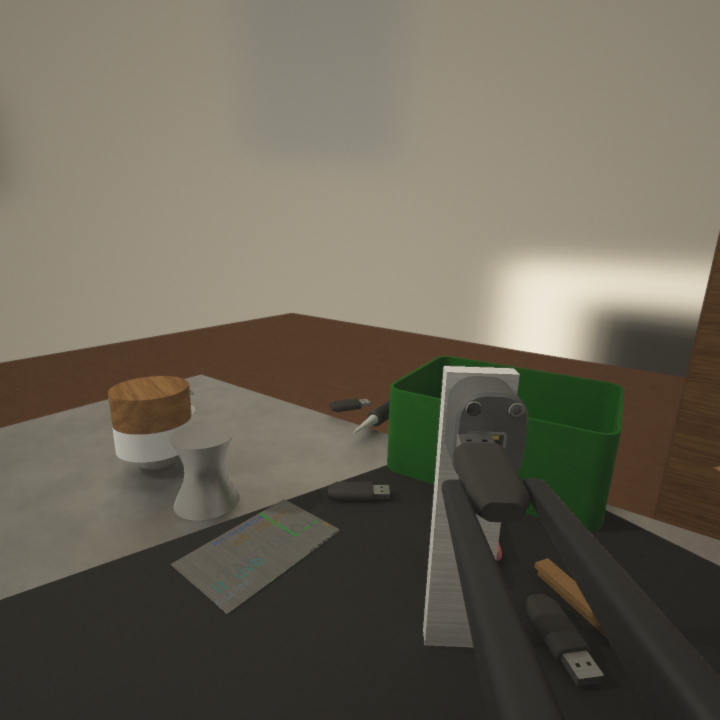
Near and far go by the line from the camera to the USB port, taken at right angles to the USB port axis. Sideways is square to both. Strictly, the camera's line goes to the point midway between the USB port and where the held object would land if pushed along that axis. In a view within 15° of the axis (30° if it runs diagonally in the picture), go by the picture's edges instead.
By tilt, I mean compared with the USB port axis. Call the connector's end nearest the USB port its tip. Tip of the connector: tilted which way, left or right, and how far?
2° to the right

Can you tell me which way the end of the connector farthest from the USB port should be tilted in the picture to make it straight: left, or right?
Right

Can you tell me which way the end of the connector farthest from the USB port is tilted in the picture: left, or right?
Left

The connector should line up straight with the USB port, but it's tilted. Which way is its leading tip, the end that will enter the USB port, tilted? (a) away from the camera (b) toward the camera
a

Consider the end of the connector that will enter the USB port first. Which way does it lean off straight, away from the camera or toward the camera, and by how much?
Away from the camera, 2°

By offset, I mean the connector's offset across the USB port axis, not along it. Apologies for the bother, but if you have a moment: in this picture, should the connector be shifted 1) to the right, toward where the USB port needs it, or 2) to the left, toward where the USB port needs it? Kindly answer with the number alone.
1

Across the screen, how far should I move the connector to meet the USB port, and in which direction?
3.7 mm to the right

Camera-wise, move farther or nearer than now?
Farther

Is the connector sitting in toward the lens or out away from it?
in
